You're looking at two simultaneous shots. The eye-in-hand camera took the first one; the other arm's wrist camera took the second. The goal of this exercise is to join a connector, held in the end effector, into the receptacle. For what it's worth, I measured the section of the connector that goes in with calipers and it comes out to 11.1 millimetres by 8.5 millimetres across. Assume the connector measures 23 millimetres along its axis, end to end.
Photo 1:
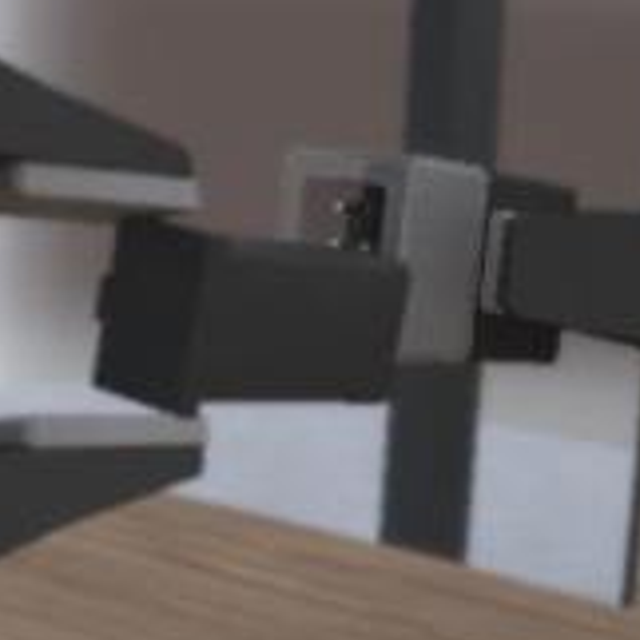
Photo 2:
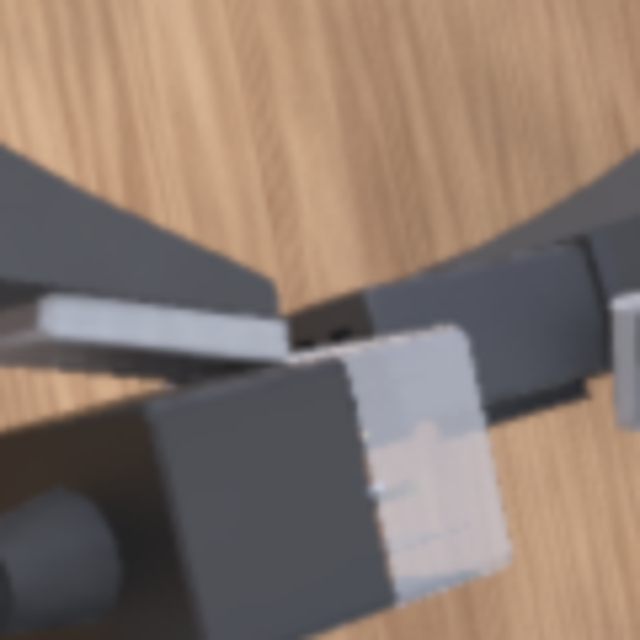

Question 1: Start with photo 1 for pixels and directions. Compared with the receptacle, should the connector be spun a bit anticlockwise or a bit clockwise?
anticlockwise

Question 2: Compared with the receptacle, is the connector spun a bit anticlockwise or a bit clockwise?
clockwise

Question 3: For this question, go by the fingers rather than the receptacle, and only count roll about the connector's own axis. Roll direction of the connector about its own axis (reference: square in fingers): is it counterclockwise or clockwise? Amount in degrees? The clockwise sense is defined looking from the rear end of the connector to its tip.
Clockwise, 17°

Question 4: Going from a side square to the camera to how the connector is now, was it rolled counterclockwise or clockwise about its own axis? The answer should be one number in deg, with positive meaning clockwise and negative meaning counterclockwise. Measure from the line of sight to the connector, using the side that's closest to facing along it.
10

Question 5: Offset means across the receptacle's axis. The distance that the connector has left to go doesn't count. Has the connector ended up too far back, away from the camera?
No

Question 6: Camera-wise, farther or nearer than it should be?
Nearer
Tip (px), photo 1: (361, 324)
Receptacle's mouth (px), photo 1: (337, 249)
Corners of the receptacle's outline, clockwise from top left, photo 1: (303, 176), (387, 183), (371, 326), (289, 313)
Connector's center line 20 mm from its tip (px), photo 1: (176, 314)
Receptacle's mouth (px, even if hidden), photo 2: (384, 459)
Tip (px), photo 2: (319, 377)
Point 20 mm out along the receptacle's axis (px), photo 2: (590, 398)
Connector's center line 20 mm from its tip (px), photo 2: (525, 325)
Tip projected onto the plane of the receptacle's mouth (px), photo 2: (295, 383)
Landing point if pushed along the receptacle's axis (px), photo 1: (378, 325)

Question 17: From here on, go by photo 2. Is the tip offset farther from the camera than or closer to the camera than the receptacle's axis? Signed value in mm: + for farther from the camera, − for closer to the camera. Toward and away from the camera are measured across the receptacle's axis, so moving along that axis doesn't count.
5.1

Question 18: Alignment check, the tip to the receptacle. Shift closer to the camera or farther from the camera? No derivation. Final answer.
Closer

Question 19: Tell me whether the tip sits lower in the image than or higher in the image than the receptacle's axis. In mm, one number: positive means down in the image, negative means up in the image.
-5.5

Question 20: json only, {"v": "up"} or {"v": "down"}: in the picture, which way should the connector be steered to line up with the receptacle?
{"v": "down"}
